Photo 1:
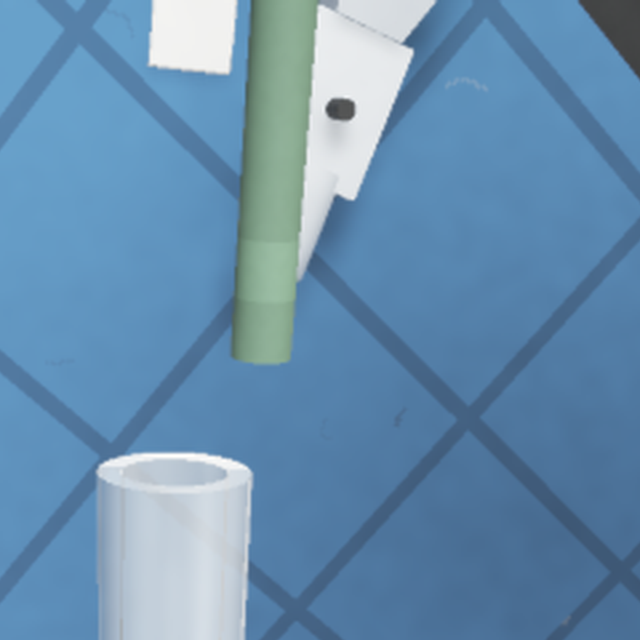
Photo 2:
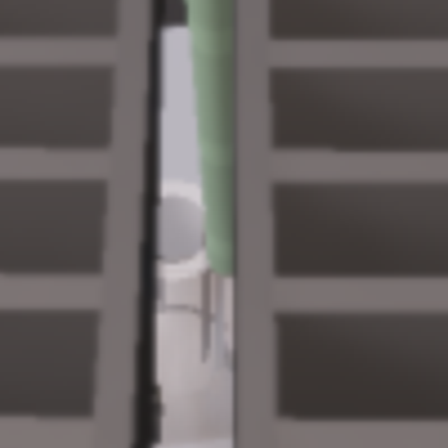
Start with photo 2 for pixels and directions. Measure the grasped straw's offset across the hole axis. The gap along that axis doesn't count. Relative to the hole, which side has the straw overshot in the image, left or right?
Right
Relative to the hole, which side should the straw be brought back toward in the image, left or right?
Left
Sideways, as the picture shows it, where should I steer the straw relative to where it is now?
Further left
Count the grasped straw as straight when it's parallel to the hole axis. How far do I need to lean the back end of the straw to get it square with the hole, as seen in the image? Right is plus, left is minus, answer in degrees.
2°
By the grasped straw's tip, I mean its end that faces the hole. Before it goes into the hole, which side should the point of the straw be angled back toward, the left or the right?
It should be angled back toward the left.
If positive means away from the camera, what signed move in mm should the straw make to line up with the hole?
+6.0 mm
